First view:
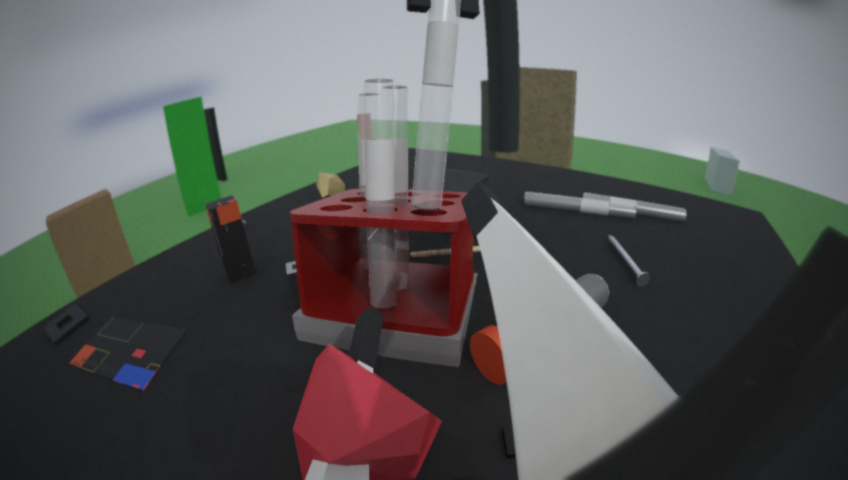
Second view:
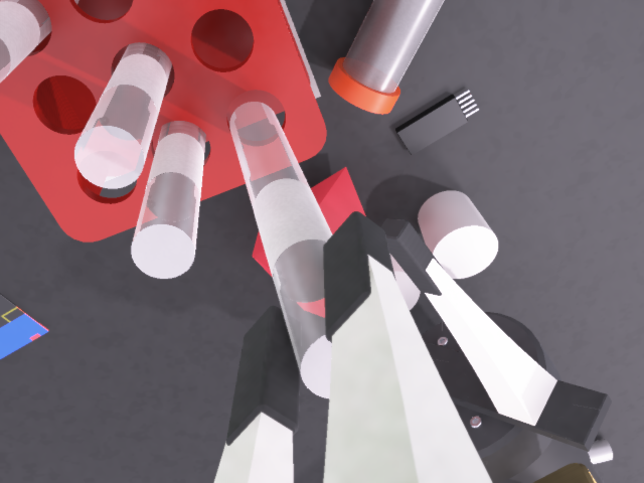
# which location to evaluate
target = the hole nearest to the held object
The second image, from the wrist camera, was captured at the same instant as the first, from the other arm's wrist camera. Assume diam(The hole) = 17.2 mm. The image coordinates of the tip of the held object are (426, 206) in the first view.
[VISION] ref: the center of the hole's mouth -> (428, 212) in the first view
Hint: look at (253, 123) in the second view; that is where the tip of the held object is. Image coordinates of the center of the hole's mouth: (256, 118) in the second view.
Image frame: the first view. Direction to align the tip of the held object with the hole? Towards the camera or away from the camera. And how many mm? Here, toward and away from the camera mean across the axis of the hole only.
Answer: 0 mm
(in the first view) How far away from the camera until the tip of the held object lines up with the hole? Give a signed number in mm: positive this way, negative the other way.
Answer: 0
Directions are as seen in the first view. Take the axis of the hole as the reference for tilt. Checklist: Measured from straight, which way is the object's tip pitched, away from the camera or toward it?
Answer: The tip is pitched 3° away from the camera.
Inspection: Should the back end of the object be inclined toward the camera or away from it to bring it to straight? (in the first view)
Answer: The back end should be inclined 3° away from the camera.
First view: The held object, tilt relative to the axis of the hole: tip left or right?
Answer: Left
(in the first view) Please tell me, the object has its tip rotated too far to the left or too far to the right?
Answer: Too far to the left.
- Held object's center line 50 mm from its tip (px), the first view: (436, 97)
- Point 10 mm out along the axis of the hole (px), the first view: (429, 190)
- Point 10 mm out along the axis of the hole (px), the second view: (257, 130)
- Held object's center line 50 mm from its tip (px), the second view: (280, 196)
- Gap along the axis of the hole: 2 mm
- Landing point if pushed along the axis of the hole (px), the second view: (252, 120)
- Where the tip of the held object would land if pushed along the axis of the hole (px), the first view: (426, 212)
